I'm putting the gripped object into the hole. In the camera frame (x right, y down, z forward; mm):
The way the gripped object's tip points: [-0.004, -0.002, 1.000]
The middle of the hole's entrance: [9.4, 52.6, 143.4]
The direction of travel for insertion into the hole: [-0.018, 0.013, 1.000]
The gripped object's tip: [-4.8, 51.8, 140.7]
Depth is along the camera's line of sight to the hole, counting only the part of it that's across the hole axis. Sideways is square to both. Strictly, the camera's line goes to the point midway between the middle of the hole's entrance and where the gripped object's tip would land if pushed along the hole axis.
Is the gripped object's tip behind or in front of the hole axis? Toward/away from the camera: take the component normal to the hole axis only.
In front
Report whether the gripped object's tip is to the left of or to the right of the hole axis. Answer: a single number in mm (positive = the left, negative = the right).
14
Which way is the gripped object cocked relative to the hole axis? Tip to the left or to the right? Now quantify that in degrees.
Right, 1 degree
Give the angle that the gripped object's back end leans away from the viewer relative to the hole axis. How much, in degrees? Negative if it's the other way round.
1
